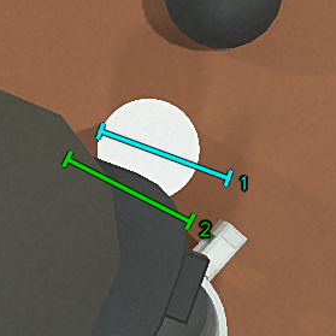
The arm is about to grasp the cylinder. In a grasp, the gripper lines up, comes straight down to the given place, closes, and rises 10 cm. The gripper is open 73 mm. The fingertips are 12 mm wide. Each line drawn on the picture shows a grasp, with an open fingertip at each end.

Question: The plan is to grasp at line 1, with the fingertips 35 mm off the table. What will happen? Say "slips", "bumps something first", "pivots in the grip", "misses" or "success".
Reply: success
